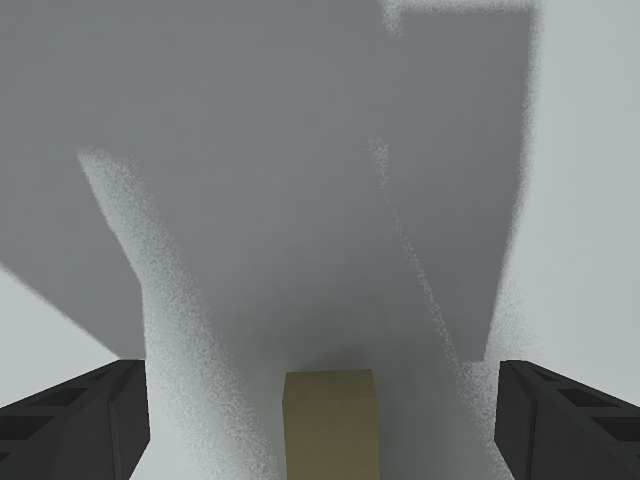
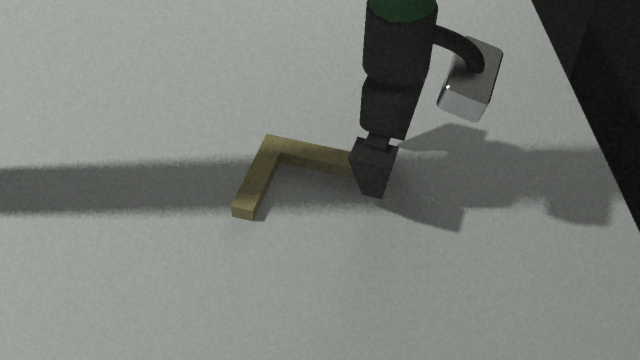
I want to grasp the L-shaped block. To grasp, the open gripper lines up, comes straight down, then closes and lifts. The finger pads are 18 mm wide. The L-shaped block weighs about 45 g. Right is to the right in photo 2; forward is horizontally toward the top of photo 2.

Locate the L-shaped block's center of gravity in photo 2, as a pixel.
(296, 168)
